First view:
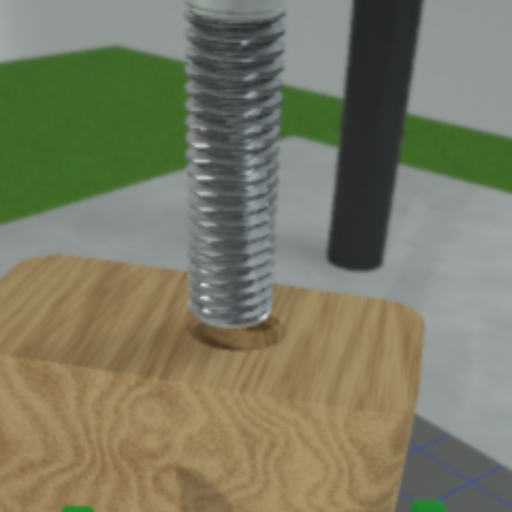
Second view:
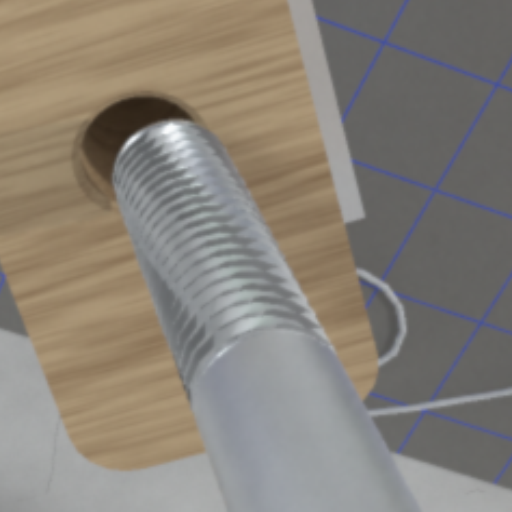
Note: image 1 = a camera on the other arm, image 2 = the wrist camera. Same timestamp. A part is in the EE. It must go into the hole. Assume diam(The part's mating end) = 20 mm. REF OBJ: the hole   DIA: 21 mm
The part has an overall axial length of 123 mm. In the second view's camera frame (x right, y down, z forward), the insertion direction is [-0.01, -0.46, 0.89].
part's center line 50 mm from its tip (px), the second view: (242, 334)
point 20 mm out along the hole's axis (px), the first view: (240, 248)
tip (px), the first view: (230, 309)
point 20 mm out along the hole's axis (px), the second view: (154, 212)
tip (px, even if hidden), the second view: (169, 171)
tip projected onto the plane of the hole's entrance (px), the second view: (165, 154)
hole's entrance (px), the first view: (236, 328)

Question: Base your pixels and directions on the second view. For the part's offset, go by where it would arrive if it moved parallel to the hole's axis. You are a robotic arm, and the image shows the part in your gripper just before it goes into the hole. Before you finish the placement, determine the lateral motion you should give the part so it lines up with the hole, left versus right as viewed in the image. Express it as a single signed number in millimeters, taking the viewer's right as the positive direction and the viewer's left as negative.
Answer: -3.9 mm

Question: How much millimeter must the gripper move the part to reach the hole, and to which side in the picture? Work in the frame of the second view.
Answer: 3.9 mm to the left
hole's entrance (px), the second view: (142, 156)
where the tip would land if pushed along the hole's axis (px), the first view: (229, 334)

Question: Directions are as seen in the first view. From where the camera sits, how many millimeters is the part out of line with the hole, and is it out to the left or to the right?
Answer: 1.7 mm, to the left
